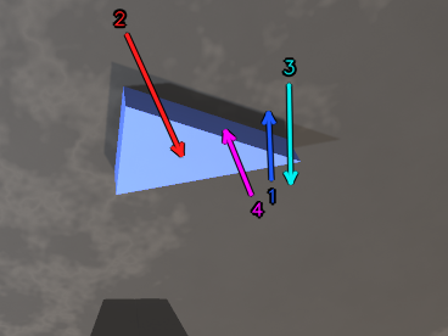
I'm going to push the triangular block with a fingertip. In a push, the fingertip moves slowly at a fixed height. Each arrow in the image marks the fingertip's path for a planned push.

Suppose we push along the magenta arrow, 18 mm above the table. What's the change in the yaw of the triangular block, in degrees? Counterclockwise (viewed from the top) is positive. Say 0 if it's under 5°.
31
